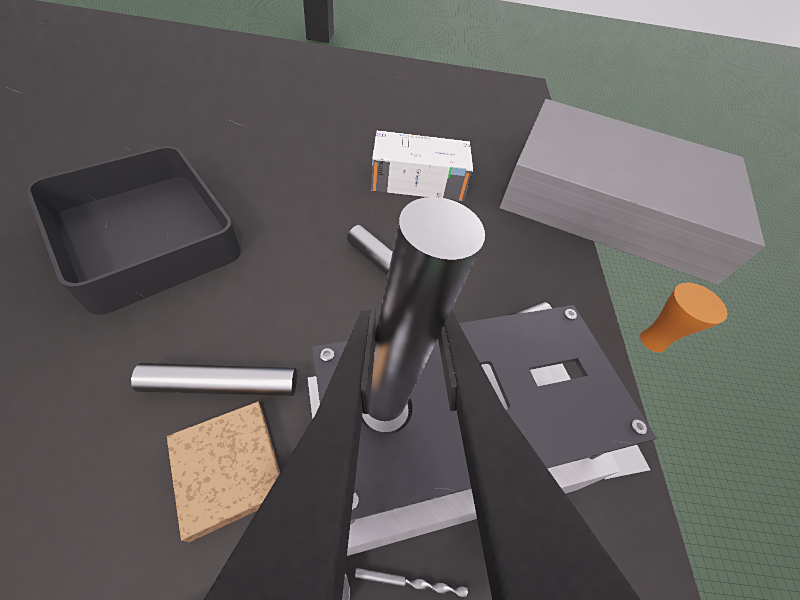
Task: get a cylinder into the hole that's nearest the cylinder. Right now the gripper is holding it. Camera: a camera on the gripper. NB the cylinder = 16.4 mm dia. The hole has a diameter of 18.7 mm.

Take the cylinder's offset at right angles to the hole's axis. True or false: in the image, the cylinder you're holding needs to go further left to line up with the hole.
False

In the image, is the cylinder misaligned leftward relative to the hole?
Yes

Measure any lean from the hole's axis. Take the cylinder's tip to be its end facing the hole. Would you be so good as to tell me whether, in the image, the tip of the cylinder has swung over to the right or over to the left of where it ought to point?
It has swung 3° over to the left.

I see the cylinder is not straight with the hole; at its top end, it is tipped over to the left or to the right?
It is tipped to the right.

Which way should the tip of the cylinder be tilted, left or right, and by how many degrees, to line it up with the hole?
Right, 3 degrees
